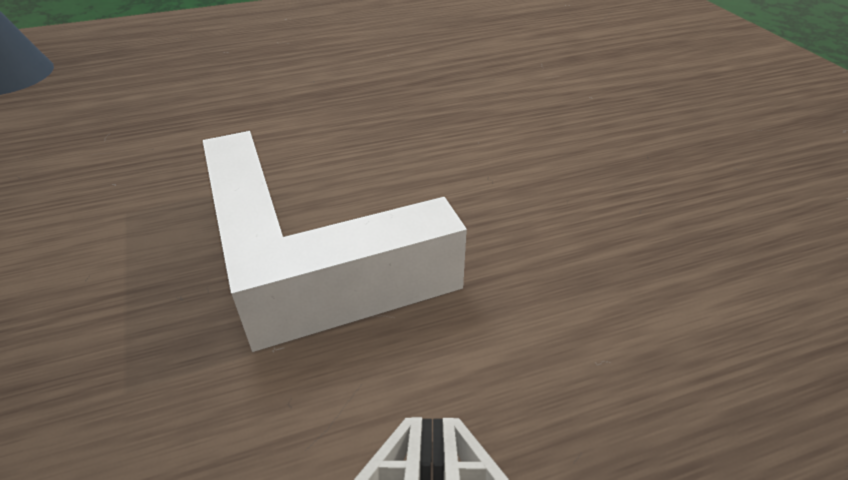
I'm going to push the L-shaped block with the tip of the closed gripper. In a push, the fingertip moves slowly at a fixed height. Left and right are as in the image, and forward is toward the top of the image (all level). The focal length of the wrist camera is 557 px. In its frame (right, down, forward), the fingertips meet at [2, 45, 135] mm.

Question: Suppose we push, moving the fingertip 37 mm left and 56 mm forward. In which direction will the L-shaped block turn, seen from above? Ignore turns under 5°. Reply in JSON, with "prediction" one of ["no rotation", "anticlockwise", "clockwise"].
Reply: {"prediction": "no rotation"}

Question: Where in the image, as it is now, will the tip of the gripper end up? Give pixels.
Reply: [314, 264]

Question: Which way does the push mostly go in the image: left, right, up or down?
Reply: up

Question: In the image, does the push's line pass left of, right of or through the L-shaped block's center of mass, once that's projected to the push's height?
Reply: Through it
